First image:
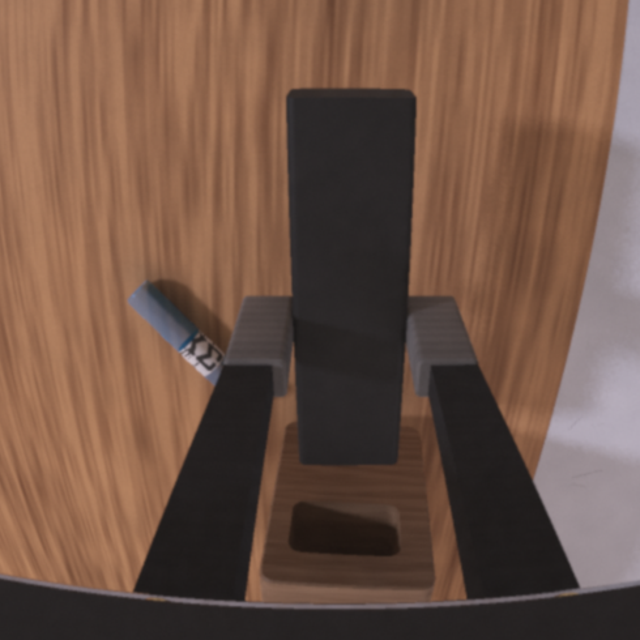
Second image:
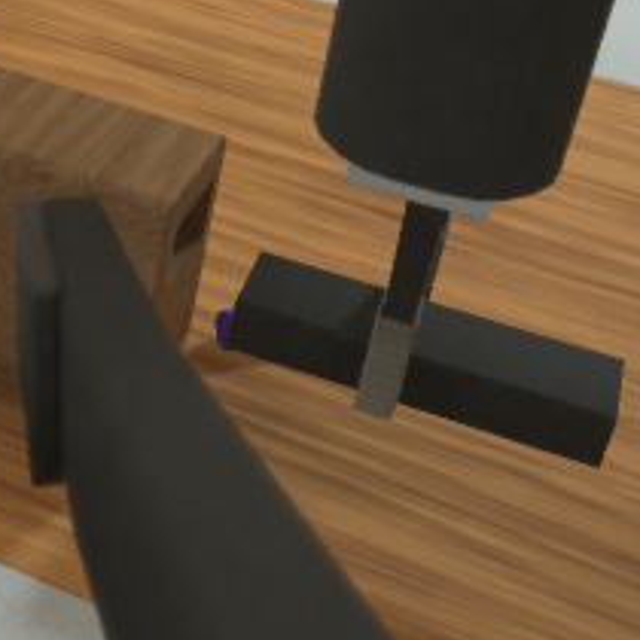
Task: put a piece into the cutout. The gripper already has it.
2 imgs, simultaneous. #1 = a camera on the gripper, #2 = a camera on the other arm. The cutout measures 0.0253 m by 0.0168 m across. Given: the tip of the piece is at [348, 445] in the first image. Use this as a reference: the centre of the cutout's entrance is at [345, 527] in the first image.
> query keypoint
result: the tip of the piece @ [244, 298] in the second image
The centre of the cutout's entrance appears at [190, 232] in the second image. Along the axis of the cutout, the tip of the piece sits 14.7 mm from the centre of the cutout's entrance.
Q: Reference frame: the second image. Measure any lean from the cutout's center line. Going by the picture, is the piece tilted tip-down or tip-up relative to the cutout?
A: tip-down

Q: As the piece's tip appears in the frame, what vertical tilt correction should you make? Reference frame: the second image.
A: Tip tilted up

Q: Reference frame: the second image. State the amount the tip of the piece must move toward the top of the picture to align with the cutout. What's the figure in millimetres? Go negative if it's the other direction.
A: 10

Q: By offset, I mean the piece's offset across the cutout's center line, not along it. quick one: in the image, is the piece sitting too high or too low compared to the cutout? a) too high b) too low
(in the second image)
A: b

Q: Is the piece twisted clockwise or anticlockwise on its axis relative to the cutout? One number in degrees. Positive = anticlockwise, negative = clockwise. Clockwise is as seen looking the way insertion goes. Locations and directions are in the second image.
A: 2

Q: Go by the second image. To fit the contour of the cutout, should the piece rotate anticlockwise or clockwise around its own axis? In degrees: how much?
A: Clockwise, 2 deg

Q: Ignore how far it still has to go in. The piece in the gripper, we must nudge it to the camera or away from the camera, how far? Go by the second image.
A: To the camera, 7 mm.

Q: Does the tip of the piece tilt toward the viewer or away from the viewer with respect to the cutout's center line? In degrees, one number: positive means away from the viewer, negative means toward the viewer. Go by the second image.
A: -1

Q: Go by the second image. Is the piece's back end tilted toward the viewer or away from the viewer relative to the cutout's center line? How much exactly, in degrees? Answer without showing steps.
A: Away, 1 deg
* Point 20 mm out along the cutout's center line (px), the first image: [349, 463]
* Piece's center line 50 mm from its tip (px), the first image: [350, 241]
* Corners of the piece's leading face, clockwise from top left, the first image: [301, 427], [394, 427], [398, 464], [298, 465]
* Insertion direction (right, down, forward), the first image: [-0.03, 0.90, 0.43]
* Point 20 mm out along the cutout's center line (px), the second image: [277, 261]
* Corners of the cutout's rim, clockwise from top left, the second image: [215, 175], [203, 236], [165, 292], [176, 228]
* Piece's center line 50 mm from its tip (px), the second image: [471, 369]
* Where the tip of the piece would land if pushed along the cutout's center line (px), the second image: [182, 277]
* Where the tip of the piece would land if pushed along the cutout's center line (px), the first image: [345, 491]
